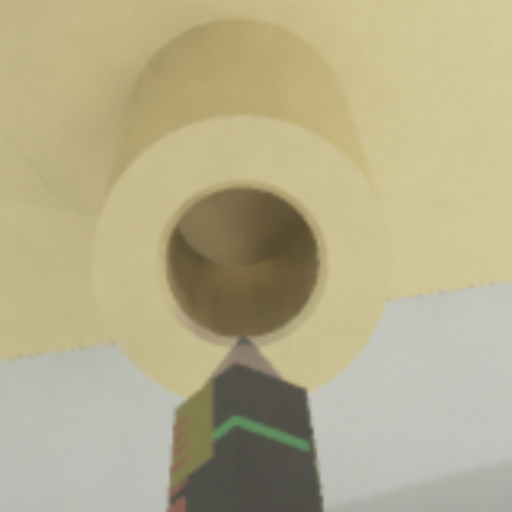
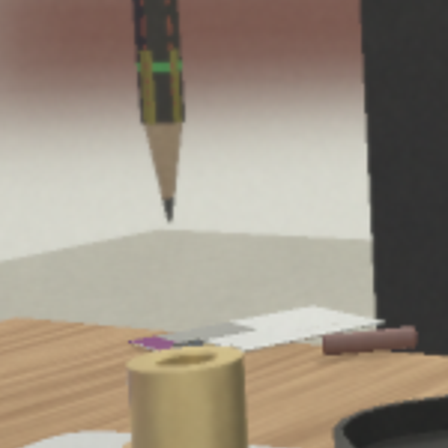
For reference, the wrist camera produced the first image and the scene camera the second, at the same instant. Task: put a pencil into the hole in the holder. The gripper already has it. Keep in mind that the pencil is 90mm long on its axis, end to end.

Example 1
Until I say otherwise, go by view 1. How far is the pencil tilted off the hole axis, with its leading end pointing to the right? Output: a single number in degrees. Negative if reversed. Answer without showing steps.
0

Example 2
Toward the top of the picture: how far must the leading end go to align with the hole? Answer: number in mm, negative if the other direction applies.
-1

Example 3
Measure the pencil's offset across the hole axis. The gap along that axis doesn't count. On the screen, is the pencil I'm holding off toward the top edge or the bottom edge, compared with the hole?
top
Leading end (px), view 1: [244, 344]
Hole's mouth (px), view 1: [242, 265]
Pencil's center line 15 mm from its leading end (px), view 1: [245, 411]
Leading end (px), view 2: [169, 221]
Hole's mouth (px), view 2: [185, 358]
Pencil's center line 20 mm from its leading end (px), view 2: [163, 121]
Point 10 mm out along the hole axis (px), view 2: [182, 309]
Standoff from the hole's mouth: 28 mm
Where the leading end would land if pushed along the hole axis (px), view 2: [178, 359]
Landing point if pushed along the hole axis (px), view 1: [240, 247]

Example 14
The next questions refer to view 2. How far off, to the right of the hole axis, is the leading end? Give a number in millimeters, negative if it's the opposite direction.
-1
